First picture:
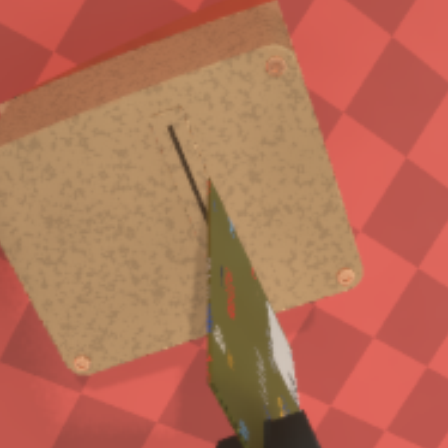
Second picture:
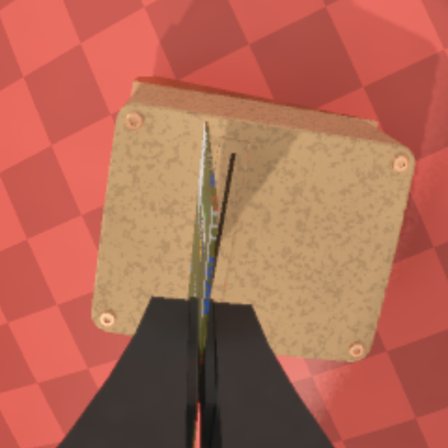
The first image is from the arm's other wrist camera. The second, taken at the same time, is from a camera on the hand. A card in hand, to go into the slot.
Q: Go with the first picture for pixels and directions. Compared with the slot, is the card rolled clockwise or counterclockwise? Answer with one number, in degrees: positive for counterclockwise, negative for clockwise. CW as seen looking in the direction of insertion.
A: 4

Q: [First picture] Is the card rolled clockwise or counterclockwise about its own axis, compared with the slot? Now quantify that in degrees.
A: 4 degrees counterclockwise

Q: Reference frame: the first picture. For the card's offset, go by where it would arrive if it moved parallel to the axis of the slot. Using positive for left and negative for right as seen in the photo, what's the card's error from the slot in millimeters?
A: -11 mm

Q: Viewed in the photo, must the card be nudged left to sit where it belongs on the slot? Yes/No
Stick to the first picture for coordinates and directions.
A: Yes

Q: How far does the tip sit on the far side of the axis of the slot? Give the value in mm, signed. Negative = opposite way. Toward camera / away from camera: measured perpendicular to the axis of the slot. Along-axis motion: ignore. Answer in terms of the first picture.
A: 8

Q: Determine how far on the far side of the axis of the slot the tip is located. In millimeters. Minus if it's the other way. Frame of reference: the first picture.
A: 8
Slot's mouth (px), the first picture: [205, 215]
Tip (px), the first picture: [251, 267]
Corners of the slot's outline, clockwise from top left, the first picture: [167, 129], [173, 127], [240, 294], [235, 295]
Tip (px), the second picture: [196, 216]
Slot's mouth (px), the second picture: [218, 239]
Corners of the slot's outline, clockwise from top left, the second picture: [230, 155], [235, 156], [207, 316], [202, 316]
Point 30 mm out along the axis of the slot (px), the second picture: [222, 275]
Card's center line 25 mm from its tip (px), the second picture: [197, 246]
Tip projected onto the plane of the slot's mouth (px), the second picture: [196, 201]
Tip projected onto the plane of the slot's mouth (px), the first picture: [248, 239]

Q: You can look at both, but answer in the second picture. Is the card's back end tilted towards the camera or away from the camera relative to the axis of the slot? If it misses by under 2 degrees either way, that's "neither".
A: neither

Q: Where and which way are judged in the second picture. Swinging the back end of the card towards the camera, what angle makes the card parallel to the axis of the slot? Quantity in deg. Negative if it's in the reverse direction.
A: 0

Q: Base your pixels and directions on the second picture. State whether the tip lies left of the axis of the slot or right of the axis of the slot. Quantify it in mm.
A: 6 mm left

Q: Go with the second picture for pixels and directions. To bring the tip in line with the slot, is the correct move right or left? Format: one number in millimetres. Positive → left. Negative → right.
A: -6
